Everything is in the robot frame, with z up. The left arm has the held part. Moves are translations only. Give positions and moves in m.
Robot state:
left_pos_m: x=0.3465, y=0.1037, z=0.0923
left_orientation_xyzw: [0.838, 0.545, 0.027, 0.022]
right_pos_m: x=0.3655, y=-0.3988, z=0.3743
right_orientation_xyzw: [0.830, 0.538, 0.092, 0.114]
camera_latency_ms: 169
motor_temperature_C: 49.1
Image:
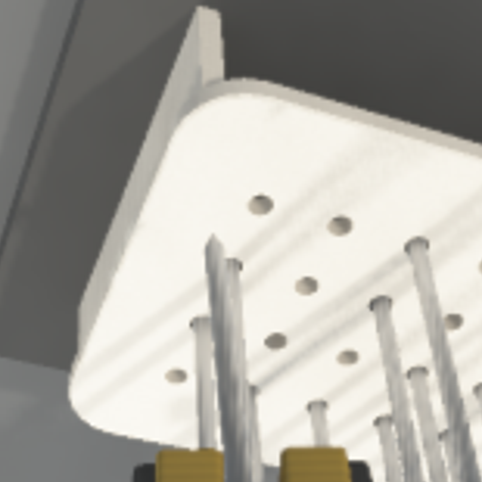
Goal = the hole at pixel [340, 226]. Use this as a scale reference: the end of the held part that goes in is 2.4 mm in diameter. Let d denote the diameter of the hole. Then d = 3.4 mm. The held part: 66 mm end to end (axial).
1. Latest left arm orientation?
[0.838, 0.545, 0.027, 0.022]

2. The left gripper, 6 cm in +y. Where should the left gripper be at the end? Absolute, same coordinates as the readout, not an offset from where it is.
x=0.3465, y=0.1637, z=0.0923
